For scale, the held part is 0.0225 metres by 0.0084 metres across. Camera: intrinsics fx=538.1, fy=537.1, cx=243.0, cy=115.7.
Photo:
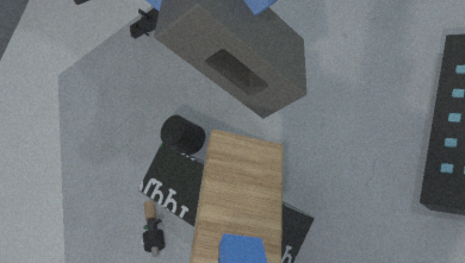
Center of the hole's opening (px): (237, 73)
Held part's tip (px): (245, 143)
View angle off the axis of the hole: 45 degrees
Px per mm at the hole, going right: 3.0
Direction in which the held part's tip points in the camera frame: [0.06, -0.69, 0.73]
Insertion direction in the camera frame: [0.04, -0.76, 0.65]
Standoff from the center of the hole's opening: 2.69 cm
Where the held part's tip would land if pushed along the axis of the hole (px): (247, 81)
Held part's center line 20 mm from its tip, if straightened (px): (242, 199)
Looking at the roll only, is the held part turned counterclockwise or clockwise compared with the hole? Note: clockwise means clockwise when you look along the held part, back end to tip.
Counterclockwise
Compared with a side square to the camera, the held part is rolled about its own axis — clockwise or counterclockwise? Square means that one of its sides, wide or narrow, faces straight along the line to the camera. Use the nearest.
Clockwise
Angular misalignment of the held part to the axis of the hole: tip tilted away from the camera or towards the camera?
Away
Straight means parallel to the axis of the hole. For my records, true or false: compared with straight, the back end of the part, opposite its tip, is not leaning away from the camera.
True
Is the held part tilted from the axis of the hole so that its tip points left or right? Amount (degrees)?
Right, 2 degrees
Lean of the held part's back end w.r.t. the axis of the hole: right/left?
Left
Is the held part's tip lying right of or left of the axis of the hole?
Right
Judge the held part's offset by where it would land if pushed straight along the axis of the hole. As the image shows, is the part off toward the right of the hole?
Yes
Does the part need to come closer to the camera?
Yes.
